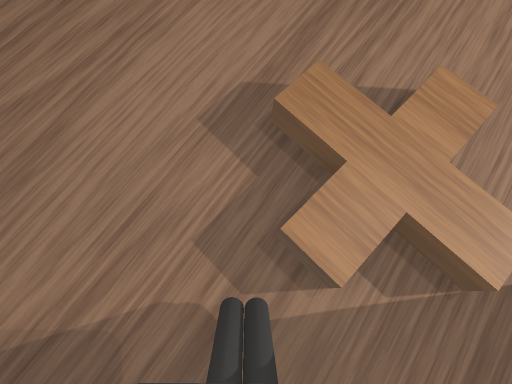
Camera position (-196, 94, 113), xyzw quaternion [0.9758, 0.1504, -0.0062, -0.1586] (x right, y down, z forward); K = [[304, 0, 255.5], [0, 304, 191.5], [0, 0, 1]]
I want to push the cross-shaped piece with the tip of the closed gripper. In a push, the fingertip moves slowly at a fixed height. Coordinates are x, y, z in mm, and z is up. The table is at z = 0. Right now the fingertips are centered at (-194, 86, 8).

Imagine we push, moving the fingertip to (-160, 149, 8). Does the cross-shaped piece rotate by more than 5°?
No

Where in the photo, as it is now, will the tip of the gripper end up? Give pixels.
(380, 175)

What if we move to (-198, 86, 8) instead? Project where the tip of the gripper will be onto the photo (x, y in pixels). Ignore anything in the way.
(230, 316)

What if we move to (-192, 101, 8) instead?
(264, 274)

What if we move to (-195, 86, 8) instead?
(241, 320)
